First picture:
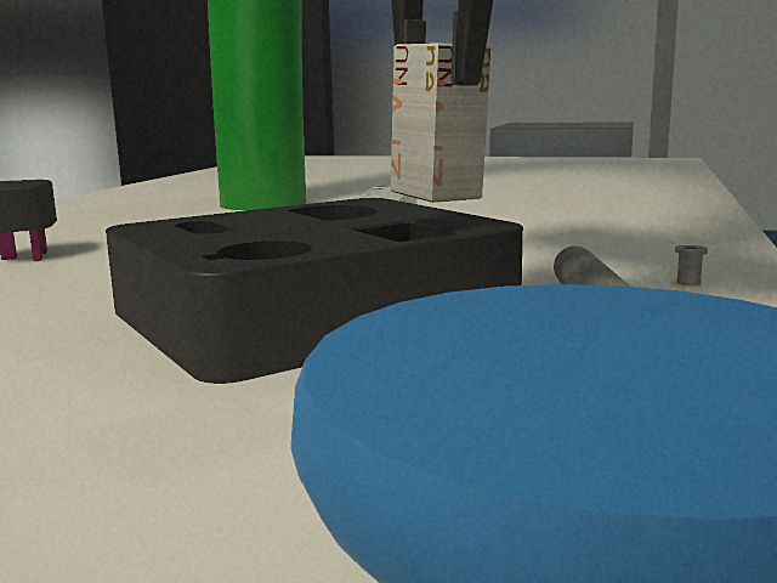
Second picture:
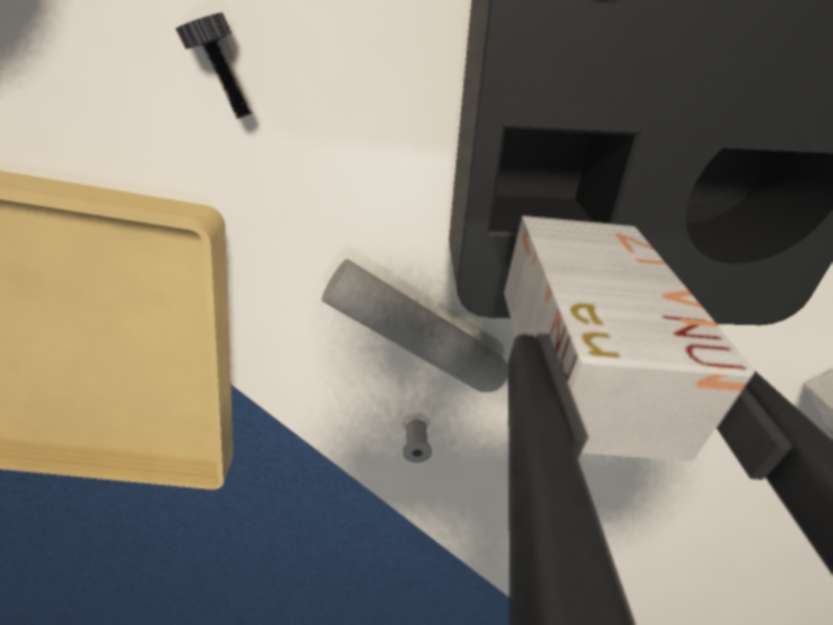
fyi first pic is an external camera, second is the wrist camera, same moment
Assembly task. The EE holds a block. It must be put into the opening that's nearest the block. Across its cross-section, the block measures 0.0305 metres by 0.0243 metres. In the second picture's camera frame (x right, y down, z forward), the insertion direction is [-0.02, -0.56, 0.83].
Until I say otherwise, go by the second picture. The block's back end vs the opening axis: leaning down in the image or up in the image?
Down
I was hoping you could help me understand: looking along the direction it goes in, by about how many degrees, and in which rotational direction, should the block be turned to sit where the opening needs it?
2.3° counterclockwise
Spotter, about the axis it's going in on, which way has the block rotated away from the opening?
Clockwise
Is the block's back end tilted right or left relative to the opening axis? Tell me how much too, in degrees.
Left, 2.3 degrees
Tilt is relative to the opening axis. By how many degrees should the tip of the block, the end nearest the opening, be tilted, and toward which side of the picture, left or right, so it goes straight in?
2.3° to the left
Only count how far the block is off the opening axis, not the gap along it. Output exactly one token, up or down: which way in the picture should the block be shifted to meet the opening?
up
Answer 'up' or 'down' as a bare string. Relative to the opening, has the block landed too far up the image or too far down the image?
down
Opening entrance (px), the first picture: [404, 230]
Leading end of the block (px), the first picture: [435, 195]
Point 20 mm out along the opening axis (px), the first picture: [403, 179]
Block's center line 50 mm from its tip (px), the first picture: [440, 67]
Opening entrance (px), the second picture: [559, 187]
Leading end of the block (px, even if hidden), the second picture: [565, 259]
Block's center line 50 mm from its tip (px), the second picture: [626, 383]
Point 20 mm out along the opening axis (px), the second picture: [581, 213]
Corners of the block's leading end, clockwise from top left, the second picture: [524, 218], [629, 227], [602, 297], [507, 289]
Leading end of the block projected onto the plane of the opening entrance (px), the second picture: [554, 241]
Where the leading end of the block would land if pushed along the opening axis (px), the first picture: [435, 224]
